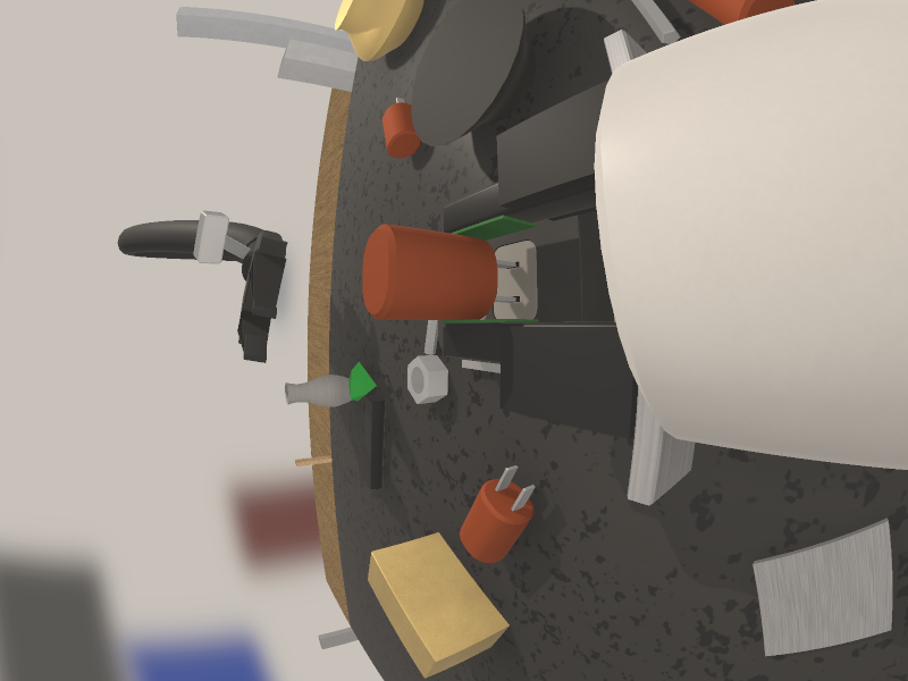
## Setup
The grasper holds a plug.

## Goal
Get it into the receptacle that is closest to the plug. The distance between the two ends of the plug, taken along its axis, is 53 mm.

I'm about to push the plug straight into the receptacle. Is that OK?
Yes. It's lined up and straight, so slide it straight in.
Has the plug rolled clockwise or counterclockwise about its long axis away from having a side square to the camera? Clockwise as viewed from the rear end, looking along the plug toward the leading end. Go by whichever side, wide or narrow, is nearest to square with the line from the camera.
counterclockwise
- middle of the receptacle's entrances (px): (513, 282)
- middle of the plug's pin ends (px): (510, 282)
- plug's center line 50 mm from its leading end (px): (383, 272)
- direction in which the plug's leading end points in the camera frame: [0.83, -0.01, 0.56]
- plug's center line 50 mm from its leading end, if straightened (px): (383, 271)
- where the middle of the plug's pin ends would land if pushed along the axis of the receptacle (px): (513, 283)
